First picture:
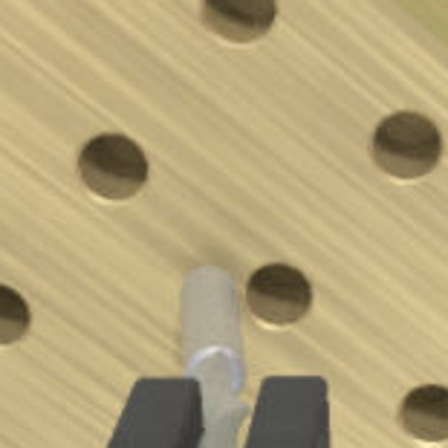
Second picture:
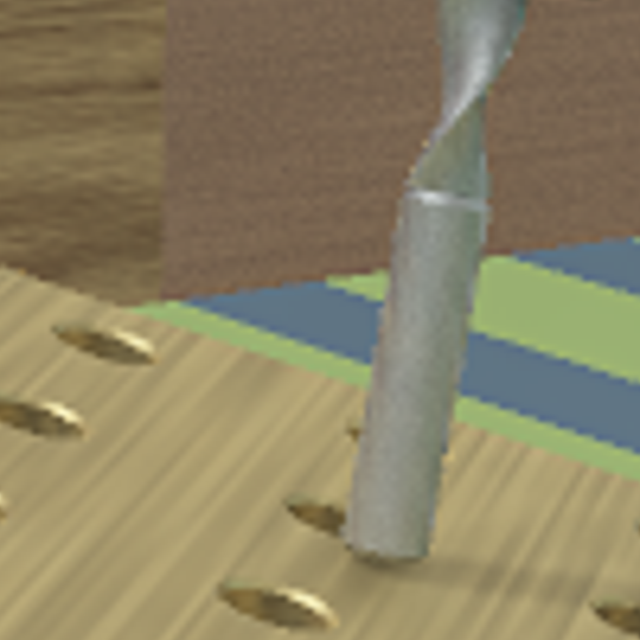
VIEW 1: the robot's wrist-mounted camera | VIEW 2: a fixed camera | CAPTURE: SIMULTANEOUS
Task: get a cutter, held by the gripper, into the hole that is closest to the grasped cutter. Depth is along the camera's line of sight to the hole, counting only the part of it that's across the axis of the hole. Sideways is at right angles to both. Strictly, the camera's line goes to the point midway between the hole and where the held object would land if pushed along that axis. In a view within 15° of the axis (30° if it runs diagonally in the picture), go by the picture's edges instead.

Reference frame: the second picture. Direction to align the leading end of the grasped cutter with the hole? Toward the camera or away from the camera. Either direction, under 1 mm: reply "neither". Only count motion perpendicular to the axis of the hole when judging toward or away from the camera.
Away
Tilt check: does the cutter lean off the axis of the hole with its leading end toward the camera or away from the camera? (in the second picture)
Toward
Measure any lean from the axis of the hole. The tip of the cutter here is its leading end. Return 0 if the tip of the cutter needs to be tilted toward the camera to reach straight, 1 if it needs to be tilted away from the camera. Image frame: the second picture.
1
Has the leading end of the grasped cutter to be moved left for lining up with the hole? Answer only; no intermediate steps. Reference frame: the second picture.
Yes
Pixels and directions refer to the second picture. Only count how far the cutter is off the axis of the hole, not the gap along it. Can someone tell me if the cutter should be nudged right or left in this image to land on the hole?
It should be nudged left.
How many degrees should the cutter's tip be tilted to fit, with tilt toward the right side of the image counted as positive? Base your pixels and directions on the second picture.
-6.0°
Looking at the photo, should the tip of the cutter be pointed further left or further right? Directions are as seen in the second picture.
It should be pointed further left.
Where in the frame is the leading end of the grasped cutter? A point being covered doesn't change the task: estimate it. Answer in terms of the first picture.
[208, 289]
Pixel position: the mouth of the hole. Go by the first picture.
[277, 296]
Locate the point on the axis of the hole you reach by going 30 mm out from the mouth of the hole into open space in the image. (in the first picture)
[251, 391]
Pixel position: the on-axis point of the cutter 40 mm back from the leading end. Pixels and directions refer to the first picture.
[219, 415]
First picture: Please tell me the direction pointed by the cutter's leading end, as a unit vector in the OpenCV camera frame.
[-0.17, -0.43, 0.88]
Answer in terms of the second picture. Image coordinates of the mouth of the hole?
[341, 518]
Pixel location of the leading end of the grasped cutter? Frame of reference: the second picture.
[383, 554]
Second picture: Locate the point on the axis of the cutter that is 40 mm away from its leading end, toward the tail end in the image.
[472, 59]
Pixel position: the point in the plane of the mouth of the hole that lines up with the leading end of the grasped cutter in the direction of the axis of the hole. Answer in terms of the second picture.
[381, 561]
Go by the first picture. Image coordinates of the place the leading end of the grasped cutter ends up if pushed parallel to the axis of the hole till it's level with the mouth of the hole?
[209, 288]
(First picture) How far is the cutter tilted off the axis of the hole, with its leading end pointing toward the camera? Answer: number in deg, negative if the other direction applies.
-4.0
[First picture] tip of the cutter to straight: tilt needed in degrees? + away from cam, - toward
-4.0°
